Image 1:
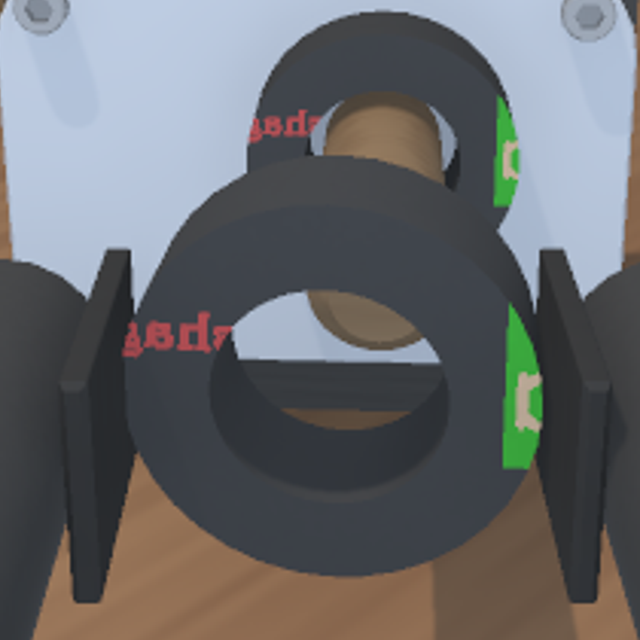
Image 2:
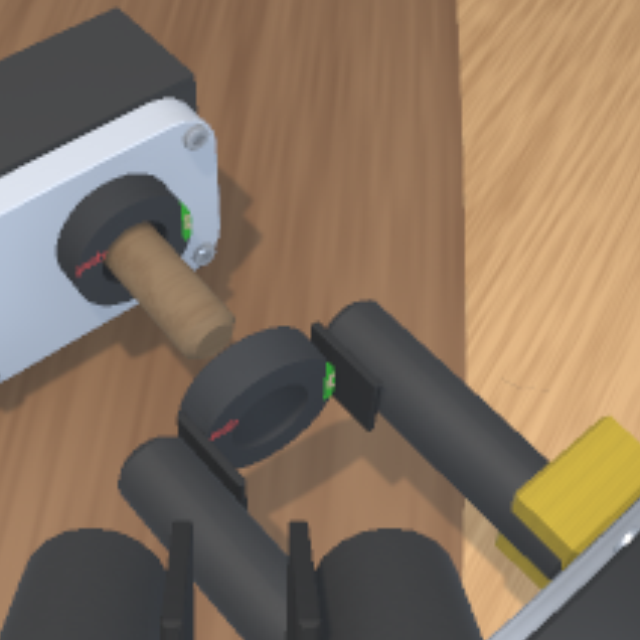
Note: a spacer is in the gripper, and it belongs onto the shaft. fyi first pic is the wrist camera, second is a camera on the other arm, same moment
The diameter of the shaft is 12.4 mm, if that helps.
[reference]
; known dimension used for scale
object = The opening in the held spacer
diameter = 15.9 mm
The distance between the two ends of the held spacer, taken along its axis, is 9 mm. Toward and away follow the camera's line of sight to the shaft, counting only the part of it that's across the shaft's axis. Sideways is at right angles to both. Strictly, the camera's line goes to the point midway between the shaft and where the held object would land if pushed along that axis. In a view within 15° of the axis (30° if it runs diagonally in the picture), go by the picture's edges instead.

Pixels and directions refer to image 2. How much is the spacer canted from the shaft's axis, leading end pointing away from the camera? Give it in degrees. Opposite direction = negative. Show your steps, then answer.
If it were straight, the spacer would be seen about 63° from end-on
It's seen about 62° from end-on
Its rear end leans 63 - 62 = 1° closer to the camera, so its leading end points farther from the camera
Answer: 1
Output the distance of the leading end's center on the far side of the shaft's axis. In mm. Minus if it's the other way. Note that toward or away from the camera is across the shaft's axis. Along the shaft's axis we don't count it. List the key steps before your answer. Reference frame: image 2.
Image 2: leading end at (244,382), shaft at (214,341)
Image 1: leading end at (341,333), shaft at (379,297)
Let g be the gap along the axis, d the offset away from image 2's camera, and s the offset to the right in image 2
s ≈ -0.9 mm
In image 2 it looks 9.0 mm out along the axis: 0.87 g + 0.49 d = 9.0
In image 1 it looks 2.6 mm out along the axis: 0.48 g + 0.82 d - 0.32 s = 2.6
Solving: g = 13.1 mm, d = -4.8 mm
Answer: -4.8
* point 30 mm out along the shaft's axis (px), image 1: (373,538)
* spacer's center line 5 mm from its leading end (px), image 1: (334,370)
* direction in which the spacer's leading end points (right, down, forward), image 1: [0.11, -0.29, 0.95]
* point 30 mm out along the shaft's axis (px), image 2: (313,452)
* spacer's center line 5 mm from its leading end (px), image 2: (259,402)
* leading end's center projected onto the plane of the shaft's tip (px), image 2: (202,335)
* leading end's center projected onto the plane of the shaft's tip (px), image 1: (347,250)
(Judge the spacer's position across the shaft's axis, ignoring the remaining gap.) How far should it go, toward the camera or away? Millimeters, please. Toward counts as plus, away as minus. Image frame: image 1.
-4.1 mm
